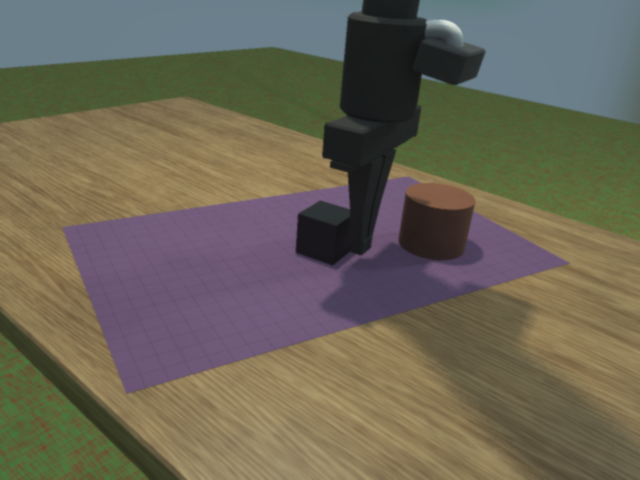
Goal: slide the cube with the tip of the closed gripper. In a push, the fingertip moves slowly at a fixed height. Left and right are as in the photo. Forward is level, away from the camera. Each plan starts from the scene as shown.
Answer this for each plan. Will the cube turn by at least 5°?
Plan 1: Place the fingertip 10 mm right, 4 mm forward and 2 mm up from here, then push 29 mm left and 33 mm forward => Yes.
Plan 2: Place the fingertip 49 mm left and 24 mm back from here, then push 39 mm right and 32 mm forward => Yes.
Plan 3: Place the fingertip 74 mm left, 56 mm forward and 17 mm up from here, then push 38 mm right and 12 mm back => Yes.
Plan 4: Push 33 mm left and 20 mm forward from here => No.
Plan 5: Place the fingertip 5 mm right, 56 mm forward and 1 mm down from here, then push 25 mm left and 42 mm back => Yes.
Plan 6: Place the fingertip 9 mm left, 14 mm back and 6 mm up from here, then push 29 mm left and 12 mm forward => Yes.
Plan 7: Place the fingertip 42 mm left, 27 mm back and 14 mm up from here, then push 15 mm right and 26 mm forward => Yes.
